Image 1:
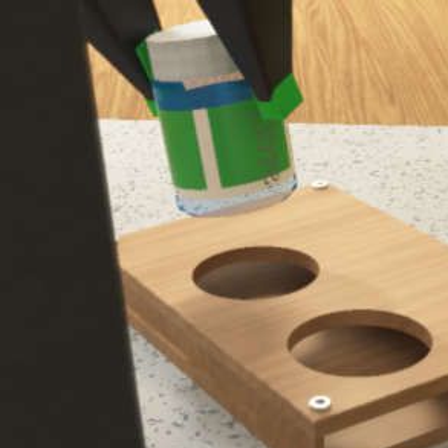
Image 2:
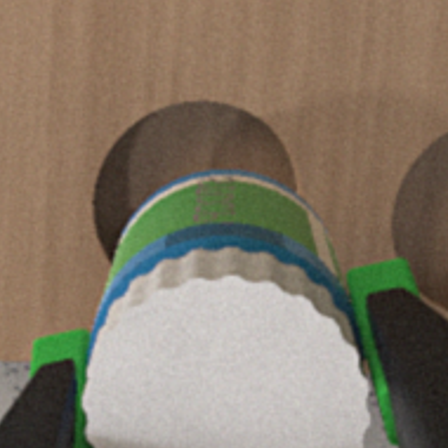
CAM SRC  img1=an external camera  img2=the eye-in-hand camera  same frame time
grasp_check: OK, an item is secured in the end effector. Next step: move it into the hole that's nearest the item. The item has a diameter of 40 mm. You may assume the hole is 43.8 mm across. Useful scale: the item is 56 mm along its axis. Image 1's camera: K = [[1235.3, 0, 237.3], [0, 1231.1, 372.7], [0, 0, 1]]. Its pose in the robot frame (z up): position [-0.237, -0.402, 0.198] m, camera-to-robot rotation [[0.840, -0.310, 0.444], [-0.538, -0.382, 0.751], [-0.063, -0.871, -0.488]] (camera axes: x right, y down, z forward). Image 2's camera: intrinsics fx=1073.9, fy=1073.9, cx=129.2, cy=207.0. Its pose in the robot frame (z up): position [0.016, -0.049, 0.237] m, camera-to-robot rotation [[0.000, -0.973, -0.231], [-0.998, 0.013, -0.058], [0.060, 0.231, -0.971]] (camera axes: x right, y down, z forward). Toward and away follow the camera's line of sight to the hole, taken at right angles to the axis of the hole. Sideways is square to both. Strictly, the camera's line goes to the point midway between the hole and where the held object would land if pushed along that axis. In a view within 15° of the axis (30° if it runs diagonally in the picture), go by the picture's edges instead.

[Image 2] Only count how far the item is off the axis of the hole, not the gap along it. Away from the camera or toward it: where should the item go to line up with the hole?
Toward it

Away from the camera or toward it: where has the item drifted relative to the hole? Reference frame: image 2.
Away from it

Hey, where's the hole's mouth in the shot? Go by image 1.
[255, 271]

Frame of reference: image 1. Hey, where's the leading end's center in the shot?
[238, 199]

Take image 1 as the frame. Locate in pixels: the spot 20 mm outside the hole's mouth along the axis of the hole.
[252, 217]

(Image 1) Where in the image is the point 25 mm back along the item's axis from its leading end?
[224, 124]

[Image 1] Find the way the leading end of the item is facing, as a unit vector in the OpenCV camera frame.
[0.18, 0.90, 0.39]

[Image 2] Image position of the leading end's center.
[225, 273]

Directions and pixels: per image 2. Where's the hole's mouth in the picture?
[198, 205]

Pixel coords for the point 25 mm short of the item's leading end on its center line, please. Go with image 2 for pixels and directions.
[225, 324]

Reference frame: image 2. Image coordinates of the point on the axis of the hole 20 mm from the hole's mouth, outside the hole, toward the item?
[211, 230]

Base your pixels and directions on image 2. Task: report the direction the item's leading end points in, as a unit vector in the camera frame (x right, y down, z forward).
[0.09, -0.27, 0.96]

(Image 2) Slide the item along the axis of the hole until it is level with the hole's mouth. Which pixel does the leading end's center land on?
[205, 233]

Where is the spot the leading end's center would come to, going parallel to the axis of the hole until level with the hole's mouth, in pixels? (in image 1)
[243, 278]
